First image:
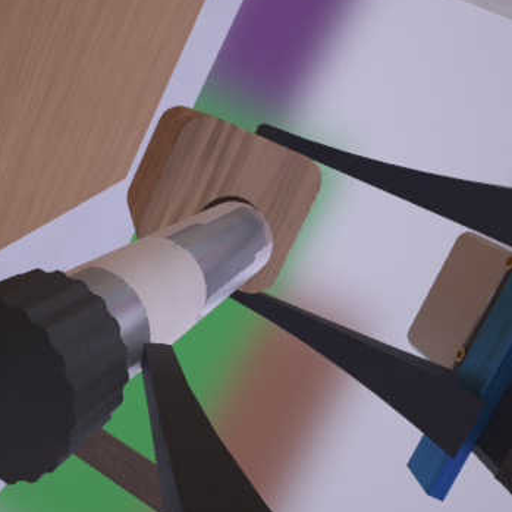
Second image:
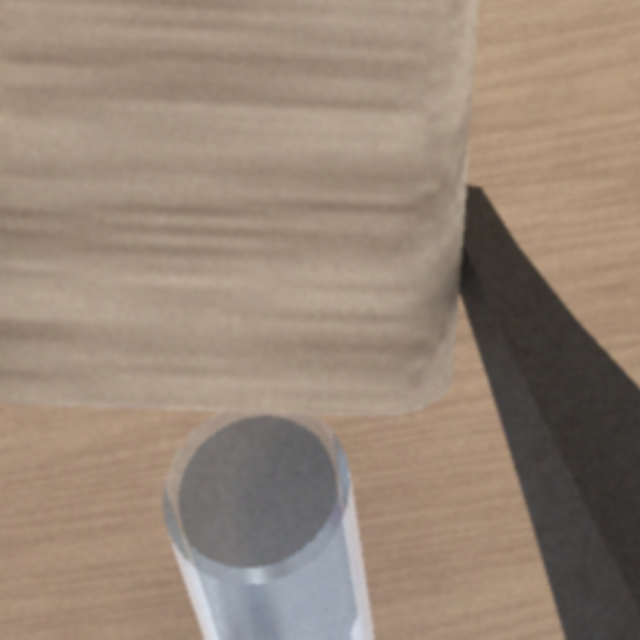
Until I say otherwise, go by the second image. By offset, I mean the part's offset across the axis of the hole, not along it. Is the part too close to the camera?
No.
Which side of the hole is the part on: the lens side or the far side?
the far side
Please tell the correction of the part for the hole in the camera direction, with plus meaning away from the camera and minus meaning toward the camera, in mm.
-3 mm
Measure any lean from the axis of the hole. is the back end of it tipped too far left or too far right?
right
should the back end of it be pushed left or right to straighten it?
left
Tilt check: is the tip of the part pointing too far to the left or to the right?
left
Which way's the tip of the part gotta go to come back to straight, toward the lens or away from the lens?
Away
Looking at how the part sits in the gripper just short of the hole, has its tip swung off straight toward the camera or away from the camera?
Its tip has swung 28.3° toward the camera.
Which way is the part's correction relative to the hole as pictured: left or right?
Right
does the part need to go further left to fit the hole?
no
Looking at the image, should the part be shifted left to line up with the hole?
No
